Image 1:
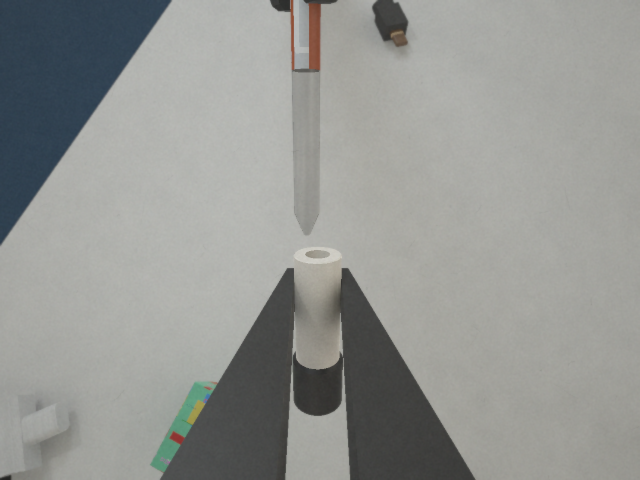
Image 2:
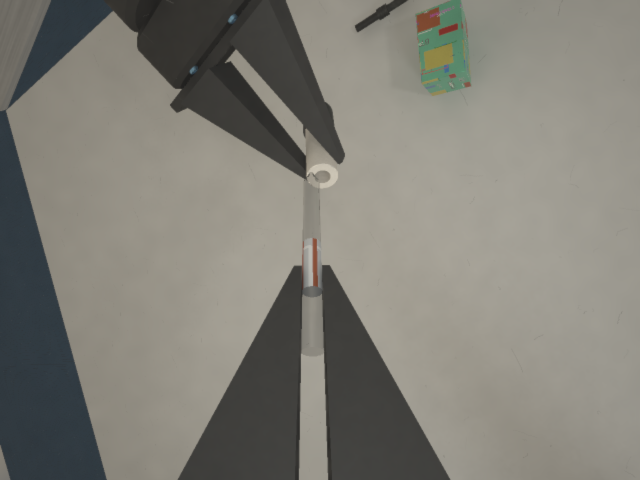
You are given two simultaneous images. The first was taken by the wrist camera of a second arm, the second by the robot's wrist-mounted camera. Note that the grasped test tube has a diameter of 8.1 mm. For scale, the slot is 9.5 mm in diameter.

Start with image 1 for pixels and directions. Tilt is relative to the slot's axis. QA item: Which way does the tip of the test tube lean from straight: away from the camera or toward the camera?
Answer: The tip leans 2° away from the camera.
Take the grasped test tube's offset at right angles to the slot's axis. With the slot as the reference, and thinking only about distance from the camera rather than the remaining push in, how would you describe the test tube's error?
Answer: Closer to the camera than the target
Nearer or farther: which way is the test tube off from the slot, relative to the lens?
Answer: Nearer
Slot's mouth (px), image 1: x=317, y=254
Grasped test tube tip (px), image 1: x=306, y=234
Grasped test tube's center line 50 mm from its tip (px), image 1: x=305, y=64
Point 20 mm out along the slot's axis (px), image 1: x=317, y=201
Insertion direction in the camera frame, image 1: [0.00, 0.95, 0.31]
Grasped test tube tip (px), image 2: x=311, y=173
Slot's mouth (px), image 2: x=322, y=176
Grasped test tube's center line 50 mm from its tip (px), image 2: x=311, y=247
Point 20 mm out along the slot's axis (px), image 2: x=324, y=201
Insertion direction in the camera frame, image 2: [-0.04, -0.78, 0.63]
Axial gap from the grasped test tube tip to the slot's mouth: 11.6 mm
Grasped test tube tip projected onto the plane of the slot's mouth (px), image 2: x=310, y=159
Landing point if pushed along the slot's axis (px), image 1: x=307, y=267
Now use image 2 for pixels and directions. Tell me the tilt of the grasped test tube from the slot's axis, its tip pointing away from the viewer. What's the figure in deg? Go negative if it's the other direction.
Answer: +1
